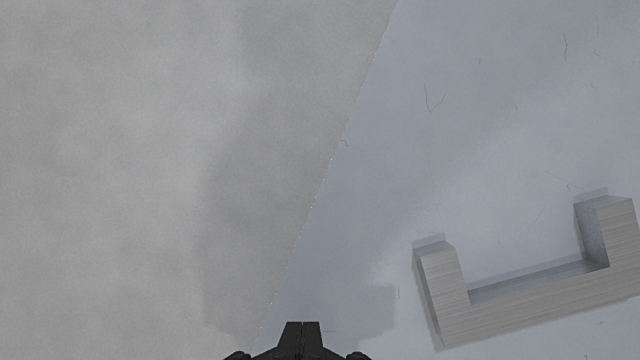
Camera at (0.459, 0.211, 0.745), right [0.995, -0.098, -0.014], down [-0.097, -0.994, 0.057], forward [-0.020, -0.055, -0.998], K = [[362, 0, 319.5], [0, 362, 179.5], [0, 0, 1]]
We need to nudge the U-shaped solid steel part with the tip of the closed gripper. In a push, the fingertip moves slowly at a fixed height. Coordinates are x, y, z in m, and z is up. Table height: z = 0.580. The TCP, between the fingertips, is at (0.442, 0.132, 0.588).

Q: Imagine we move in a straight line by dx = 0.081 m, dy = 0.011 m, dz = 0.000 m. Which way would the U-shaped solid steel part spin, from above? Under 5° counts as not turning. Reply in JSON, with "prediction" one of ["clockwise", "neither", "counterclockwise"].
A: {"prediction": "neither"}

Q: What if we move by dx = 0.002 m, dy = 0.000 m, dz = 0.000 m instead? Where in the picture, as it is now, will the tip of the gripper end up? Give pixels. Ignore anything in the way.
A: (308, 340)
